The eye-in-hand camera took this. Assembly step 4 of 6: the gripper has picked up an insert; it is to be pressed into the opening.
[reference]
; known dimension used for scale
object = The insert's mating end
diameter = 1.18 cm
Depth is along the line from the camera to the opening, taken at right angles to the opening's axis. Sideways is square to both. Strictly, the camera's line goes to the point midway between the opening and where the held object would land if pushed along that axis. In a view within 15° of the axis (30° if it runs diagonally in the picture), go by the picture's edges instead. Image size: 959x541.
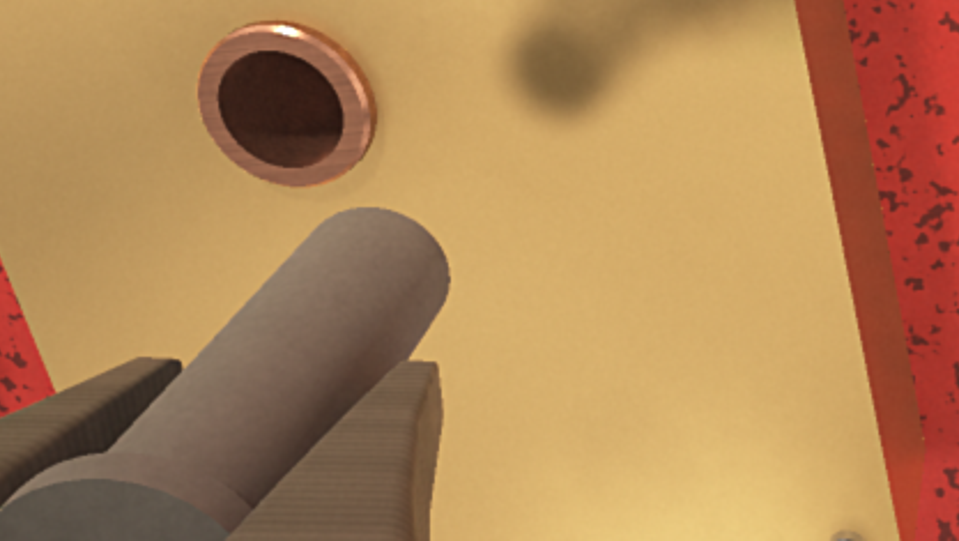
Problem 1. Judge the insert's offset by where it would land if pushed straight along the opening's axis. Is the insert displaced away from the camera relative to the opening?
No
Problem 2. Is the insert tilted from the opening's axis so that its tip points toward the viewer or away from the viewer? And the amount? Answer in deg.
6° away
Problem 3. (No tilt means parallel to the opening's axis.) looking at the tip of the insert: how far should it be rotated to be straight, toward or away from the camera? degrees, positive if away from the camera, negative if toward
-6°
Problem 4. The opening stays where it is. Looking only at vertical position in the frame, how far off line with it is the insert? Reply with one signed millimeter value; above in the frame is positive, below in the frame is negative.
-15.6 mm
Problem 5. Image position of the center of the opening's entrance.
(280, 110)
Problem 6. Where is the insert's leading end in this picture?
(375, 273)
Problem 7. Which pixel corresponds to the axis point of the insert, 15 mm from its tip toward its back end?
(279, 395)
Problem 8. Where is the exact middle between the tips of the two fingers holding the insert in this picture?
(295, 381)
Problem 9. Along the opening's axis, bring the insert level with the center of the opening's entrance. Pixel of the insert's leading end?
(472, 165)
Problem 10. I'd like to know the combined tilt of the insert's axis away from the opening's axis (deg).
6
